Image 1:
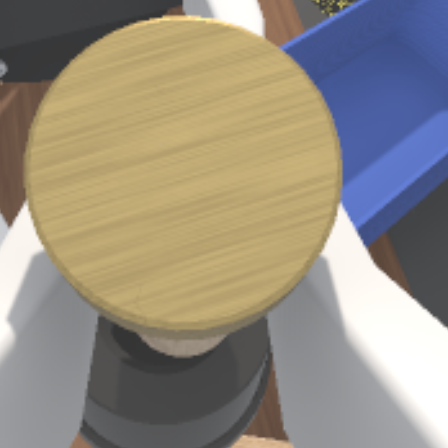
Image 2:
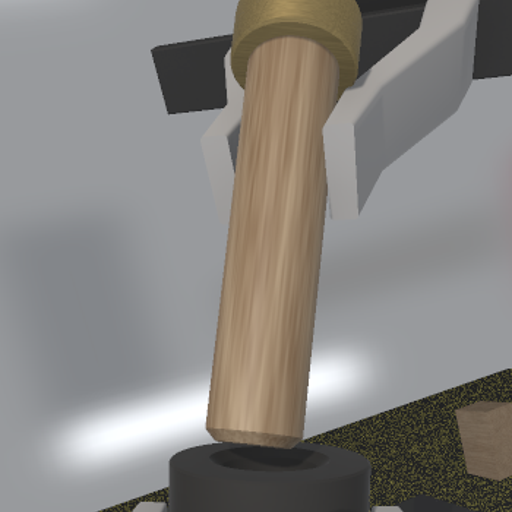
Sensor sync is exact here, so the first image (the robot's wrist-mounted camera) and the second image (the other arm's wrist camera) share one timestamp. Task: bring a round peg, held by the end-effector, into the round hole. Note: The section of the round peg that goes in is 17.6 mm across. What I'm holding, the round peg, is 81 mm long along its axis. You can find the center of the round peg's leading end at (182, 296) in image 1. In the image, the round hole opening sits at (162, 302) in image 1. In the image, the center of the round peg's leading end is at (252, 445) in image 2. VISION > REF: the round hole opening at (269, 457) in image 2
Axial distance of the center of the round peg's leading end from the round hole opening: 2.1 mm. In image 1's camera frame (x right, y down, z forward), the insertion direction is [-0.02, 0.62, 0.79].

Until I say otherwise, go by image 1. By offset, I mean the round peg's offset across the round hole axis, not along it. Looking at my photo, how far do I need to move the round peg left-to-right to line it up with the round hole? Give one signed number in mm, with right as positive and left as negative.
-3.1 mm
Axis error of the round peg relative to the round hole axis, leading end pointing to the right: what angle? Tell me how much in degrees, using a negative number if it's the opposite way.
+1
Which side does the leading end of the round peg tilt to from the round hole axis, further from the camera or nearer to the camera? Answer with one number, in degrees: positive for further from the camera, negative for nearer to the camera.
+13
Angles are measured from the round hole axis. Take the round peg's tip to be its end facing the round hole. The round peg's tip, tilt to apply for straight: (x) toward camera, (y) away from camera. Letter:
x
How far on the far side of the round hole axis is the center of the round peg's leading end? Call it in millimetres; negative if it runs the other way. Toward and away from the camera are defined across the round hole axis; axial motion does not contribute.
+0.4
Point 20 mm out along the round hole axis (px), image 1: (163, 252)
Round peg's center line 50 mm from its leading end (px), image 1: (182, 236)
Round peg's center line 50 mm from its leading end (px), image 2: (281, 179)
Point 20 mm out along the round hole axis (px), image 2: (271, 344)
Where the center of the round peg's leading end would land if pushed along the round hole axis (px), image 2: (252, 456)
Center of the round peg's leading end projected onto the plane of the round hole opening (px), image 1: (182, 301)
